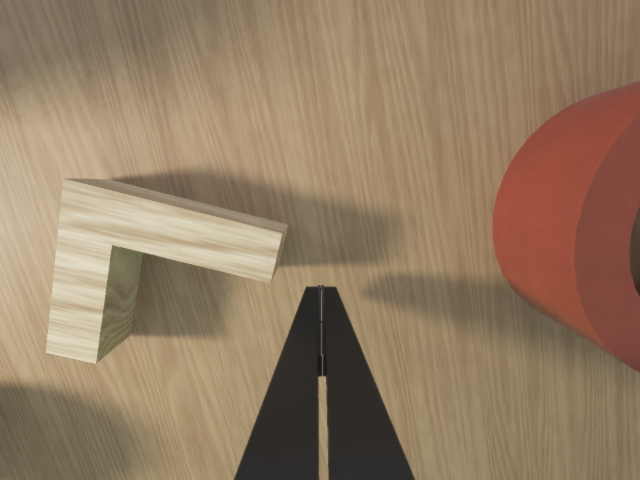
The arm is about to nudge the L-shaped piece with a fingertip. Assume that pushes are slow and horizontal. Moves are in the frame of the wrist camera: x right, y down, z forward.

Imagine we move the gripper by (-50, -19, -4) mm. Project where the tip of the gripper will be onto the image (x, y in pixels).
(206, 251)

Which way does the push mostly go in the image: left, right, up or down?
left

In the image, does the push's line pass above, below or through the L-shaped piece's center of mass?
Above it

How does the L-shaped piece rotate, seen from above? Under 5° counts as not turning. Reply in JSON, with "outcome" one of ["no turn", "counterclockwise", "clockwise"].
{"outcome": "counterclockwise"}

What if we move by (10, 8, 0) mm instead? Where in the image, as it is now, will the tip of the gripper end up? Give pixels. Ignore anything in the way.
(342, 312)
